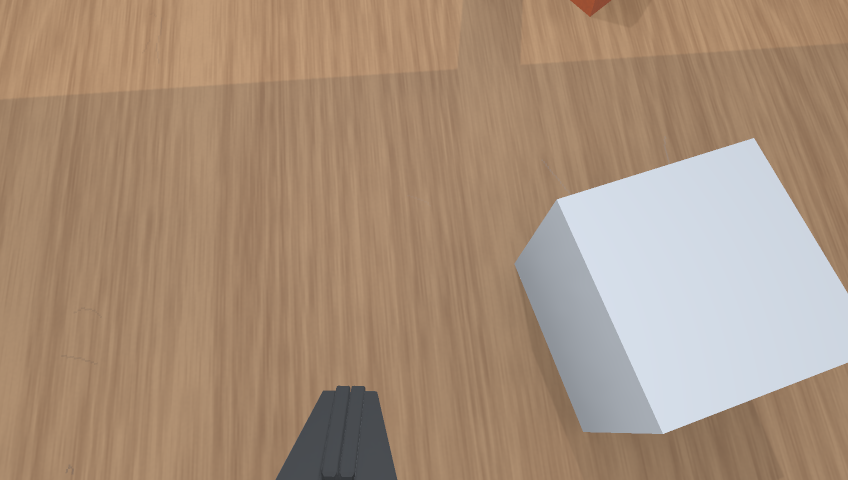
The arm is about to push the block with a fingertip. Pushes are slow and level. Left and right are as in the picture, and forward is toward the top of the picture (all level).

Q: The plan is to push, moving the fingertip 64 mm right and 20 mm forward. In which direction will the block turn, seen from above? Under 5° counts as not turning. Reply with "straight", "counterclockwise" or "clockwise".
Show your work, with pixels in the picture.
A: The push goes from (352, 416) to (677, 313).
In the picture, it goes mostly right.
The center of mass is at (661, 297).
The push's line passes below the center of mass.
Pushing right, below the center of mass, turns it counterclockwise.
Answer: counterclockwise
